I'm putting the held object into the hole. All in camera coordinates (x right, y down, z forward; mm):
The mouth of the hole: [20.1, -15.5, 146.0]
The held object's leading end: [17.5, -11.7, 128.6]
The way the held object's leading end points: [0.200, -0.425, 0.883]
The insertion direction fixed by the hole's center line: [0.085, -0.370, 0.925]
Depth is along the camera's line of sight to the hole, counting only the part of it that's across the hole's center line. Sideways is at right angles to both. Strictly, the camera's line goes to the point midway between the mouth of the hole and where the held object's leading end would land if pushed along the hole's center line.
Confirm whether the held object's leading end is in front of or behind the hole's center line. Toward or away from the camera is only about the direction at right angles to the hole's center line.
in front

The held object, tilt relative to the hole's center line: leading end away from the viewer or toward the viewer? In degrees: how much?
2 deg toward

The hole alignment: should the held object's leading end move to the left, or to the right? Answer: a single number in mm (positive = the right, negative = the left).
0.5

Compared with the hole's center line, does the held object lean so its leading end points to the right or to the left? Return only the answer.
right
